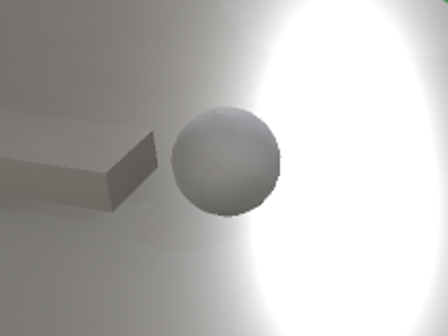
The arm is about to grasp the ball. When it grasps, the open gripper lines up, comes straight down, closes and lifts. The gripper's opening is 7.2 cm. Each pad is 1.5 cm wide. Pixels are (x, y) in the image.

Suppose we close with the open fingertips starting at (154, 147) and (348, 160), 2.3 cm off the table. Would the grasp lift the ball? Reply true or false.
true
